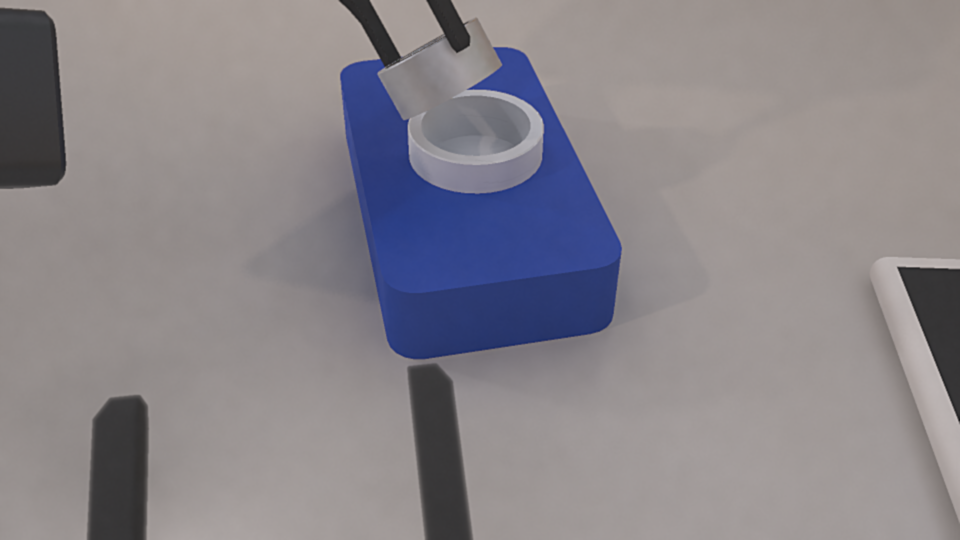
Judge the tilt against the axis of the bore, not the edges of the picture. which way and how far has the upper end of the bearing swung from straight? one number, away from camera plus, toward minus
+25°

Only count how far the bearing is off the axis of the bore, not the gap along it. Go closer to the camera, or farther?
Farther.

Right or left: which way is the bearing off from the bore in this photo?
It's off to the left.

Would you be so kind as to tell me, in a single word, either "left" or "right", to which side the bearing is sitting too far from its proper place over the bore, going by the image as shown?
left

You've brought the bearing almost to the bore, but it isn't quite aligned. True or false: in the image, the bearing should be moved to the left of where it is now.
False

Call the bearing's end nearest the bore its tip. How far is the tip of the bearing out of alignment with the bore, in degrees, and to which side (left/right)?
28 degrees, right

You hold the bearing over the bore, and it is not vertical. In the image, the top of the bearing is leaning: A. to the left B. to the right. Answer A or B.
A

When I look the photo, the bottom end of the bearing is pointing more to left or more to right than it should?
right
